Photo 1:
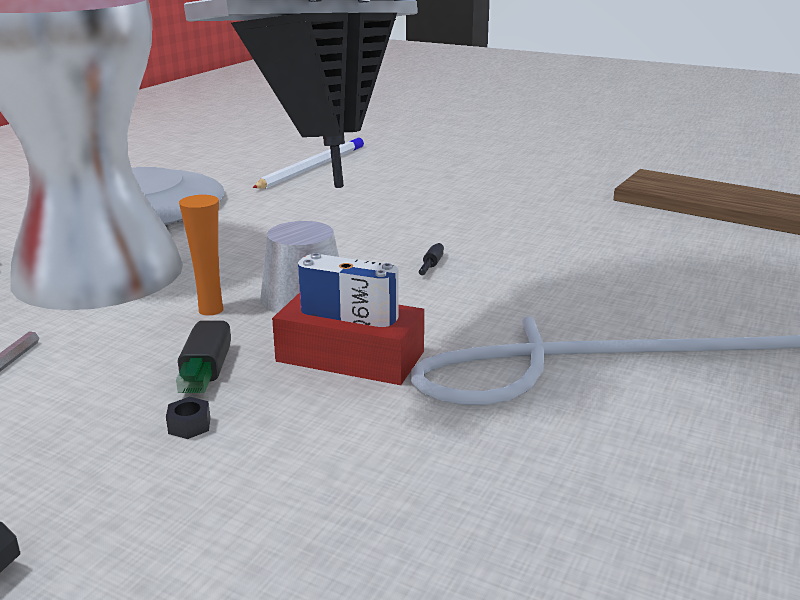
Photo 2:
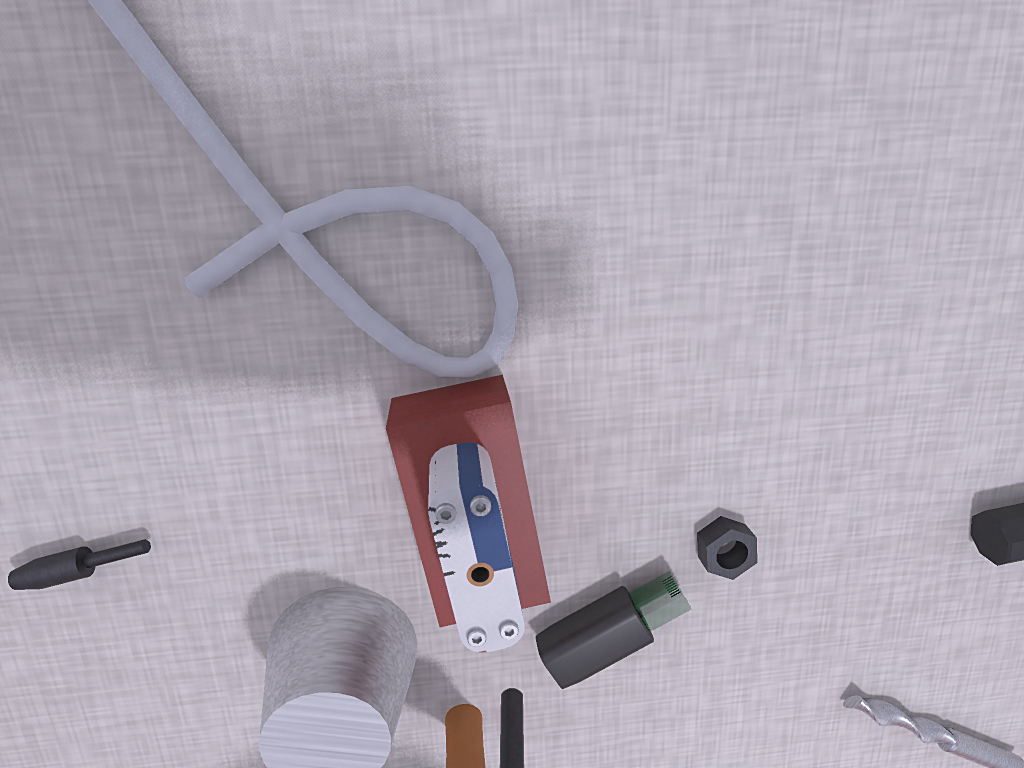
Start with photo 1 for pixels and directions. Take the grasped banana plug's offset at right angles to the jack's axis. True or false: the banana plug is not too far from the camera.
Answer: True
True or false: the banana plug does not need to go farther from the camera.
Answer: False
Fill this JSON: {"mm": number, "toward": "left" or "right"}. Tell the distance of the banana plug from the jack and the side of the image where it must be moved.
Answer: {"mm": 1.8, "toward": "right"}
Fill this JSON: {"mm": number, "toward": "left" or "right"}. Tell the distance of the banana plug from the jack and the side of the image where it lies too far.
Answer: {"mm": 1.8, "toward": "left"}
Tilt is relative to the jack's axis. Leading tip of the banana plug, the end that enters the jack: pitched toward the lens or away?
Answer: Toward the lens
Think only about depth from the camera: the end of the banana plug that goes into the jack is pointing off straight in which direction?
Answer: Toward the camera
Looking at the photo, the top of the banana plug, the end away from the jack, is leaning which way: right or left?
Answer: left
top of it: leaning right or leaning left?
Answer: left
